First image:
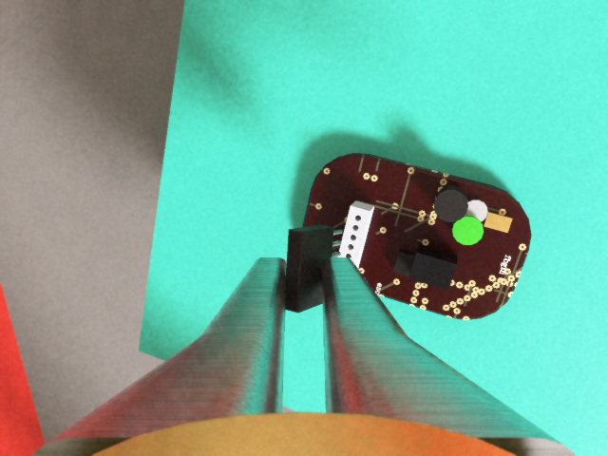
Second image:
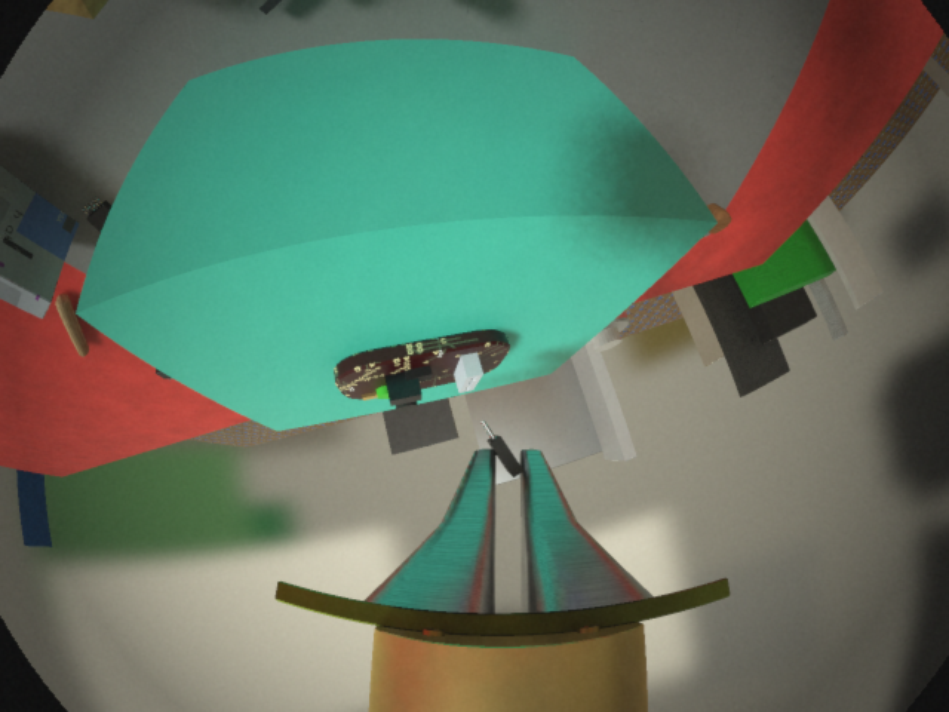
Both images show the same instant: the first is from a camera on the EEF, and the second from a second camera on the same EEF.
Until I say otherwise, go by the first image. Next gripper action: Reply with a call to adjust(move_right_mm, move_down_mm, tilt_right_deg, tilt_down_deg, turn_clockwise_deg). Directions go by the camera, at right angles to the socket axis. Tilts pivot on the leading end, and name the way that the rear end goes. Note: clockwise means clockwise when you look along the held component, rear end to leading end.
adjust(0.4, -0.8, 17, 7, 12)

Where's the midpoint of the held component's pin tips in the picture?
x=338, y=259

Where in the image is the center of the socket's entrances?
x=351, y=242

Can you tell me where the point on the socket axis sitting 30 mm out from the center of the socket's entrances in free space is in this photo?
x=320, y=281

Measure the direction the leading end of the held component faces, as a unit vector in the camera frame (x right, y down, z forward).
[0.56, -0.08, 0.83]

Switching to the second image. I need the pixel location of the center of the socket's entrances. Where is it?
x=470, y=384

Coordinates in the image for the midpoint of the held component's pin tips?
x=482, y=421

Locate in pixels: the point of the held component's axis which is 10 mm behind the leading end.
x=500, y=449

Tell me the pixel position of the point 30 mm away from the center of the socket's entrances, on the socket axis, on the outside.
x=497, y=478

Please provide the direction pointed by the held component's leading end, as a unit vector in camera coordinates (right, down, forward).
[-0.54, -0.82, 0.17]

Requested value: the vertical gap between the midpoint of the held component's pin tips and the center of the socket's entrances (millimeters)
12.3

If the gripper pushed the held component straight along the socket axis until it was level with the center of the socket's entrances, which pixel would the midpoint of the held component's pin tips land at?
x=471, y=383

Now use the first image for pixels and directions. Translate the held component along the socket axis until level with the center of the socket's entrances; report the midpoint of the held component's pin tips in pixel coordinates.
x=349, y=245
